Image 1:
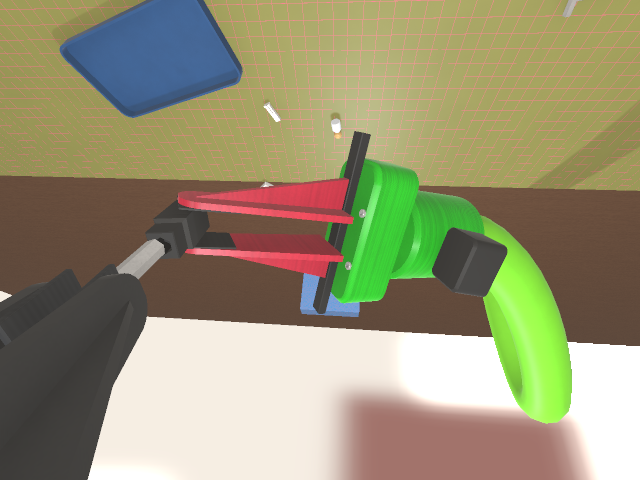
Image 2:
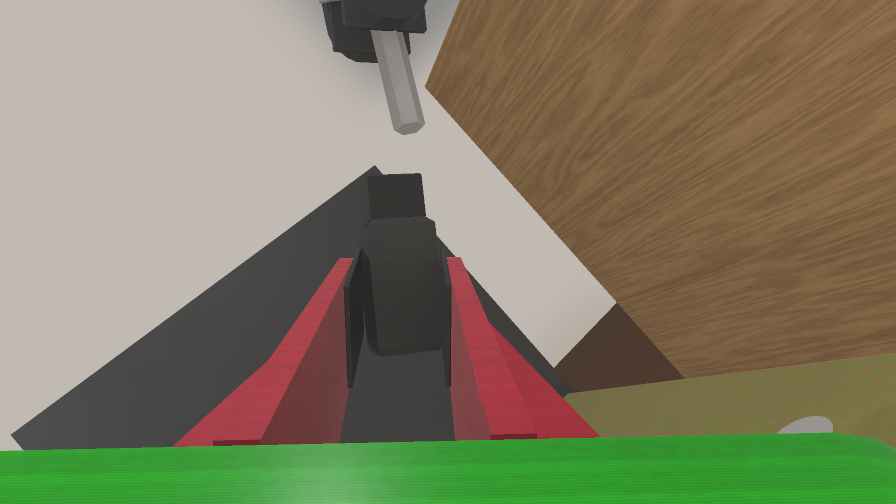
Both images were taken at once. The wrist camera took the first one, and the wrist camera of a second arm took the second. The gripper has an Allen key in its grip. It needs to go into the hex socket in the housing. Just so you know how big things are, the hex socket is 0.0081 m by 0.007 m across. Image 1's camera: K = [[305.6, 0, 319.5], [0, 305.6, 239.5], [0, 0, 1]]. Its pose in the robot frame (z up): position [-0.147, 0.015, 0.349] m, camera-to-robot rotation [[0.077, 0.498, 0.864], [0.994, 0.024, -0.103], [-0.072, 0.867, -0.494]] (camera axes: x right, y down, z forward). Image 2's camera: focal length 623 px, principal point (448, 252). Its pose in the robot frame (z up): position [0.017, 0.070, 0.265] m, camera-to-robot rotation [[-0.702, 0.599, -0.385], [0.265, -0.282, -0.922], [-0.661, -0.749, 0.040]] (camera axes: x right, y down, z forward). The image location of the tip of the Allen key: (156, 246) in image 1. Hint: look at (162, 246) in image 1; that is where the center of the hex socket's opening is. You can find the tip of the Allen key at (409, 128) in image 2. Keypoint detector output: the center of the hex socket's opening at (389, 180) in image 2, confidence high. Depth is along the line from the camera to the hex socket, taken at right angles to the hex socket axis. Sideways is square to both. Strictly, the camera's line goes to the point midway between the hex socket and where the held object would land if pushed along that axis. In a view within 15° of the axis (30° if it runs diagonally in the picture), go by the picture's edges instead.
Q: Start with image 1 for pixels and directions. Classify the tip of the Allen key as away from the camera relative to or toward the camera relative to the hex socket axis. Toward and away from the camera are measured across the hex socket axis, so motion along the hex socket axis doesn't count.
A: Toward

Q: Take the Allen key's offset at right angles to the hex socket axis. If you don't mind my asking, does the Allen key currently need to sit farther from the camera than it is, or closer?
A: farther

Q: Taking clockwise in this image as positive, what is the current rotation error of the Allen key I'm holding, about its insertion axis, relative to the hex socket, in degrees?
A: +12°

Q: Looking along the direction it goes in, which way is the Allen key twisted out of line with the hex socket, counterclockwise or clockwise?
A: It's twisted 12° clockwise out of line.

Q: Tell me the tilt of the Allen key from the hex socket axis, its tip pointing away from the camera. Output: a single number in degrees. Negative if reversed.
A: -9
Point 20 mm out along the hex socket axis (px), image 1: (138, 271)
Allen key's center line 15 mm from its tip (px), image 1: (131, 269)
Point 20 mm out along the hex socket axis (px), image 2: (380, 98)
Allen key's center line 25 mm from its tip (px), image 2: (387, 36)
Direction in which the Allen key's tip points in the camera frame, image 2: [0.23, 0.94, -0.24]
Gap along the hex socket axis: 11.1 mm
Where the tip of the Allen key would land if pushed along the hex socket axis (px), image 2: (415, 174)
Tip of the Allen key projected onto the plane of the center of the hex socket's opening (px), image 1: (168, 234)

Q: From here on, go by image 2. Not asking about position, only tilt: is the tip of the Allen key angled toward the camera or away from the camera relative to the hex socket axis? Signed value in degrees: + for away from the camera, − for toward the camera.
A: -7

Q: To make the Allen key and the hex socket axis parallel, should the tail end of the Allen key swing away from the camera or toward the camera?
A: Toward
